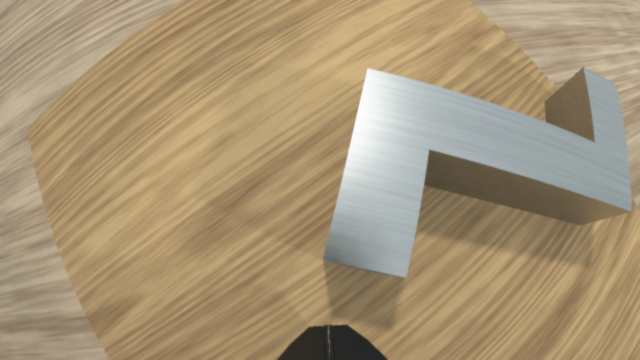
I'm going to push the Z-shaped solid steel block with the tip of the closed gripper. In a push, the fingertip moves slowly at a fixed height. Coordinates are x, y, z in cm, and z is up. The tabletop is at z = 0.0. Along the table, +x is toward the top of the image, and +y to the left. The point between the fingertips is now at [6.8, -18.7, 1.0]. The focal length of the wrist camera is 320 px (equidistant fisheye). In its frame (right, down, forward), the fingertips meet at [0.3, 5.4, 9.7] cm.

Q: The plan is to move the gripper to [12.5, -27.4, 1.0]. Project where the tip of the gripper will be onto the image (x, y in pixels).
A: [537, 176]

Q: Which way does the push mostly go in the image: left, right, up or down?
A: right

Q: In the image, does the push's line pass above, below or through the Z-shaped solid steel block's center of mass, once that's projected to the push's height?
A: Below it

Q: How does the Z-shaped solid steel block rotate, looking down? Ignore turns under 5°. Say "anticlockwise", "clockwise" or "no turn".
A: anticlockwise

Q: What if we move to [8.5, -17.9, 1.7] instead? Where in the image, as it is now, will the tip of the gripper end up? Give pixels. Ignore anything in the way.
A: [306, 293]
